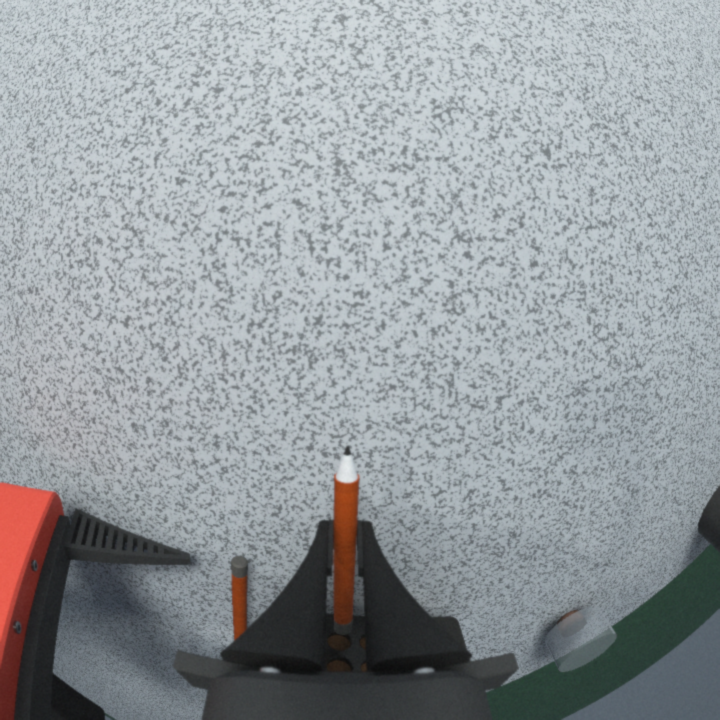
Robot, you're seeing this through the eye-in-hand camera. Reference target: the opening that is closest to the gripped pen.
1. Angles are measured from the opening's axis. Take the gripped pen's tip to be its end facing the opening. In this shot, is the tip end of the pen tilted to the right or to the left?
It's tilted to the right.
